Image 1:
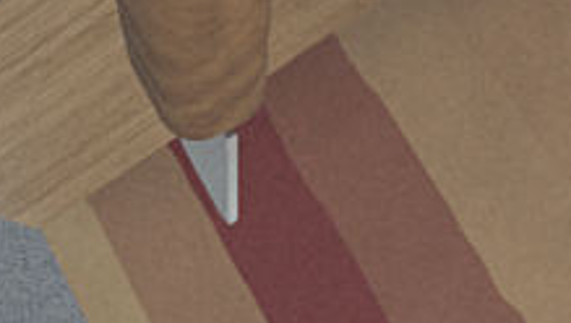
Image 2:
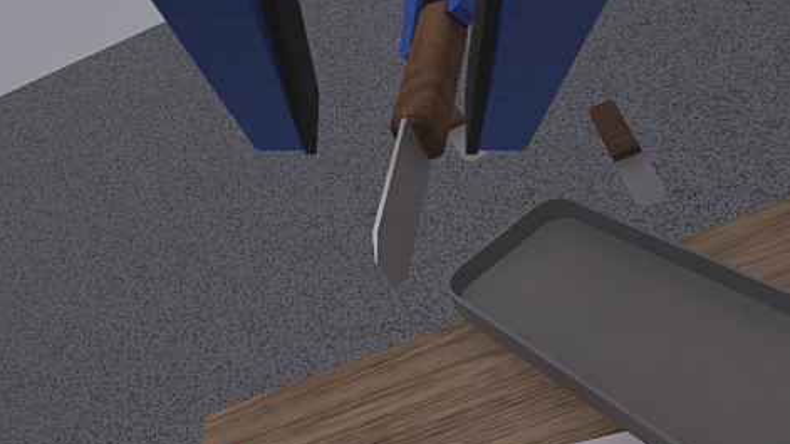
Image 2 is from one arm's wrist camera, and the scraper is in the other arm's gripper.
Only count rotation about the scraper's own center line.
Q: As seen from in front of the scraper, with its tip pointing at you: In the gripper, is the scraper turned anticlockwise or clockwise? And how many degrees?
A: 28° clockwise
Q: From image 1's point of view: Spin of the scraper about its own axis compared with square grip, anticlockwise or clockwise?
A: anticlockwise
